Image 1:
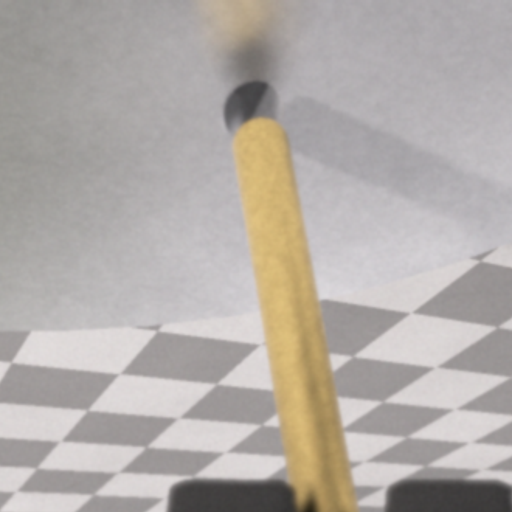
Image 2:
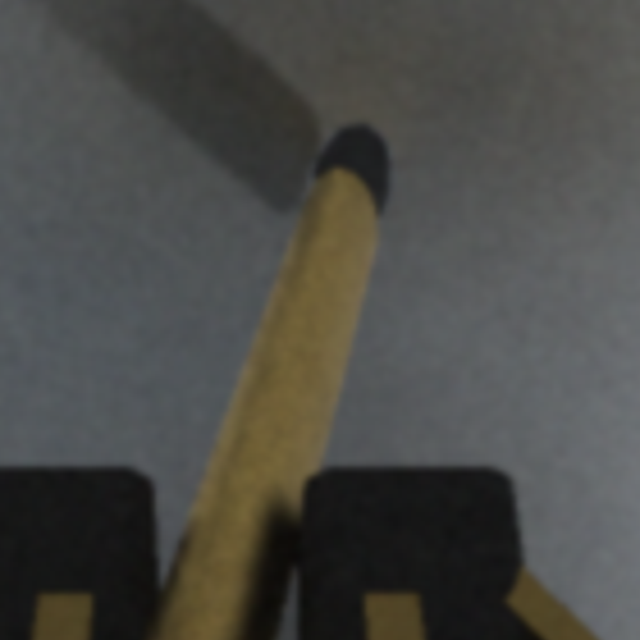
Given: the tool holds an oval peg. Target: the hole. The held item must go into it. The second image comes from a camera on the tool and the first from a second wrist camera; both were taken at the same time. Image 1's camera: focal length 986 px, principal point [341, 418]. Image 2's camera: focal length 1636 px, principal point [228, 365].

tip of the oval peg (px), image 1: [261, 147]
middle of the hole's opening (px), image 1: [252, 114]
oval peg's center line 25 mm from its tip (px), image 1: [316, 458]
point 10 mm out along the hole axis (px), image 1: [263, 225]
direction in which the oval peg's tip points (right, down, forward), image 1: [-0.18, -0.94, 0.30]
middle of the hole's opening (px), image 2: [349, 188]
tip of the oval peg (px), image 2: [338, 232]
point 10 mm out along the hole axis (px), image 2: [341, 263]
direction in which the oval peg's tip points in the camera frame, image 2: [0.18, -0.46, 0.87]
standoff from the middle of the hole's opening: 3.8 mm
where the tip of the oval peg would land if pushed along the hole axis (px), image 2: [341, 205]
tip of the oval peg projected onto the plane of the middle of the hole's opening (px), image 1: [257, 105]
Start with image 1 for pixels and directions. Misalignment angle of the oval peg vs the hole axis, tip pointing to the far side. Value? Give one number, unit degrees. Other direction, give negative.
-1
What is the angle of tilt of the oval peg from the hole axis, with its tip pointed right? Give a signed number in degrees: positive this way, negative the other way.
-4
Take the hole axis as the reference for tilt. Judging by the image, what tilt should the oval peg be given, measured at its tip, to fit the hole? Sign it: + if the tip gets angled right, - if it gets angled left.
4°
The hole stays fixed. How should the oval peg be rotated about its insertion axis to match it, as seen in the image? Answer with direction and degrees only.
clockwise 9 degrees
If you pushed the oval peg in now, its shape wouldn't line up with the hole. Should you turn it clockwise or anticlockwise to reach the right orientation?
Turn it clockwise.
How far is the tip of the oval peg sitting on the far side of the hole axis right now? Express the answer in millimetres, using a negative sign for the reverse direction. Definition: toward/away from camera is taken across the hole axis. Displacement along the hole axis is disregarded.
-1.1
